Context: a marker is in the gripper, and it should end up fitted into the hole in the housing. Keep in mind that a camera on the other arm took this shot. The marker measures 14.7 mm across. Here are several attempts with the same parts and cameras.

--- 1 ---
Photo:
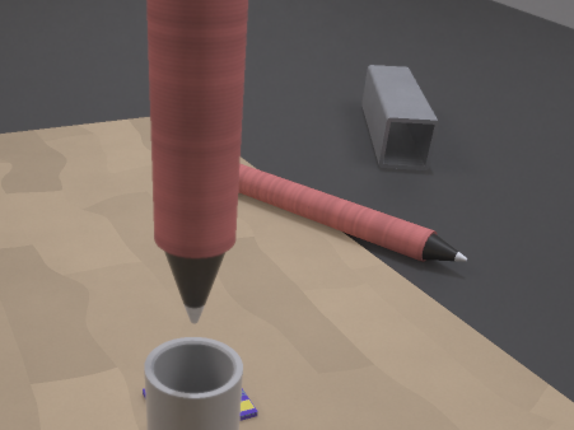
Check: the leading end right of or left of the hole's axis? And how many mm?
0 mm
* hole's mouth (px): [193, 365]
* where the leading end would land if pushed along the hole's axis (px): [193, 365]
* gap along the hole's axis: 11 mm

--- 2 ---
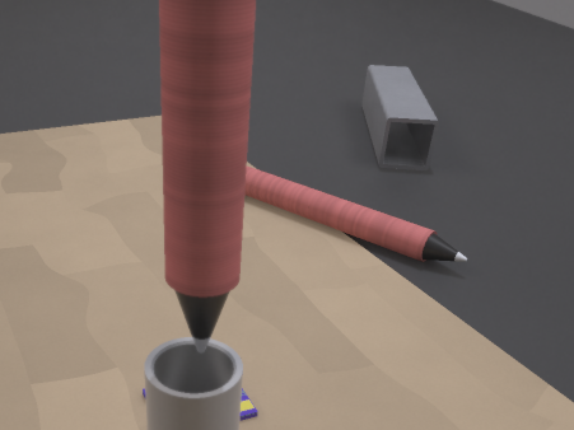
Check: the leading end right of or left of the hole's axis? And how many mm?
1 mm right
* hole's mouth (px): [193, 365]
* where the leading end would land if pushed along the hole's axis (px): [201, 351]
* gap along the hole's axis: 0 mm

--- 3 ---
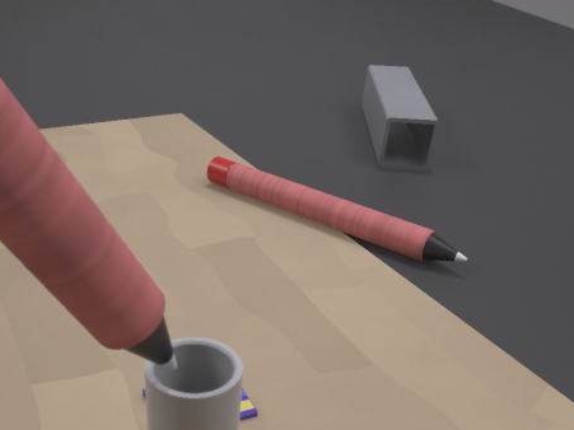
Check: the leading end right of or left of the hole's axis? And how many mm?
4 mm left
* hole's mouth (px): [193, 365]
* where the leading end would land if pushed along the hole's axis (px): [173, 372]
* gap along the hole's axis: 1 mm

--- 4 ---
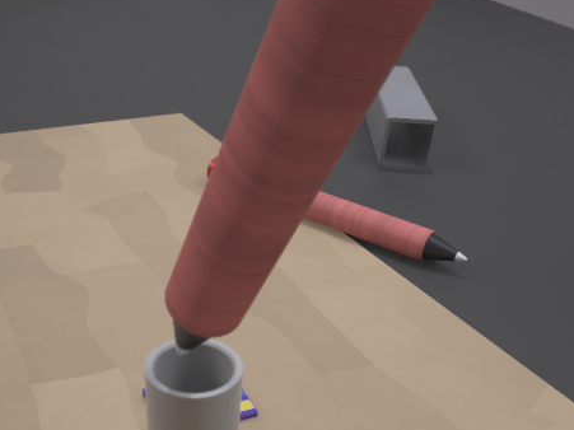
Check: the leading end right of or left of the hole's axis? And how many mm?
3 mm left
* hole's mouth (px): [193, 365]
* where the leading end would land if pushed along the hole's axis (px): [180, 370]
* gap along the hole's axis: 5 mm
